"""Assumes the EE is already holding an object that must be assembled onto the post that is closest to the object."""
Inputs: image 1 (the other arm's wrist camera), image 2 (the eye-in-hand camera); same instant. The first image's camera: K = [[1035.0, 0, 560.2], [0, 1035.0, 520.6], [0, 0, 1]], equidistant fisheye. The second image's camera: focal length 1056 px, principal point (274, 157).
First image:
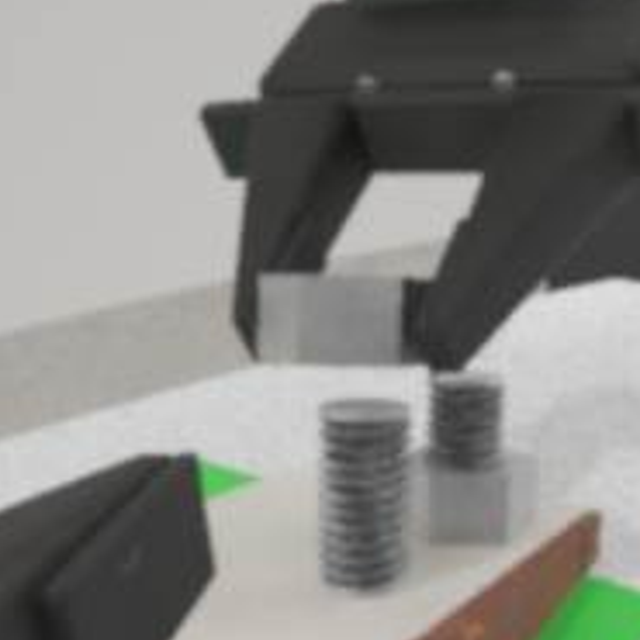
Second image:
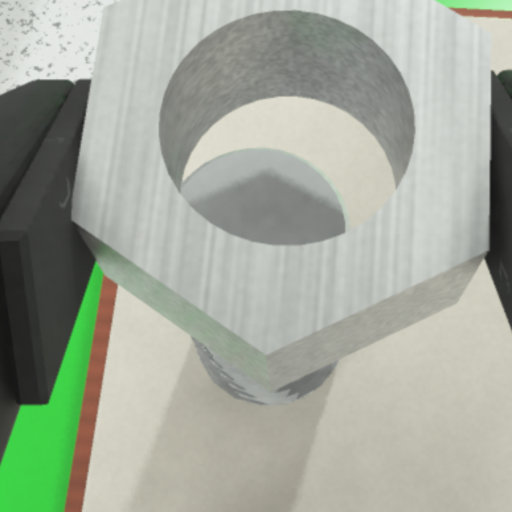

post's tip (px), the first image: (365, 405)
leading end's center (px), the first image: (349, 362)
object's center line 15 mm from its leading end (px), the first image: (352, 286)
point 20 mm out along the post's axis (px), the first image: (366, 304)
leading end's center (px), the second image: (288, 194)
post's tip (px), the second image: (256, 230)
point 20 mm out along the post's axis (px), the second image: (243, 141)
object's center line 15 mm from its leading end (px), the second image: (286, 132)
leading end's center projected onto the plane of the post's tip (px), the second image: (290, 228)
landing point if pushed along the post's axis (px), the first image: (349, 404)
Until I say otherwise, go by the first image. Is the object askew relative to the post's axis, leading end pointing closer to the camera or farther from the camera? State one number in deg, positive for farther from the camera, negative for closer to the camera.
-4
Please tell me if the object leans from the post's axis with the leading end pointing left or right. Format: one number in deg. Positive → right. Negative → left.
-1
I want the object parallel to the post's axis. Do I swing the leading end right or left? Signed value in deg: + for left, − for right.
-1
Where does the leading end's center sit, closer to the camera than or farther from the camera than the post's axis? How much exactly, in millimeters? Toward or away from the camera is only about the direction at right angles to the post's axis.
farther, 1.4 mm
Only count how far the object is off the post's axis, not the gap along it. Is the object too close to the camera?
No.
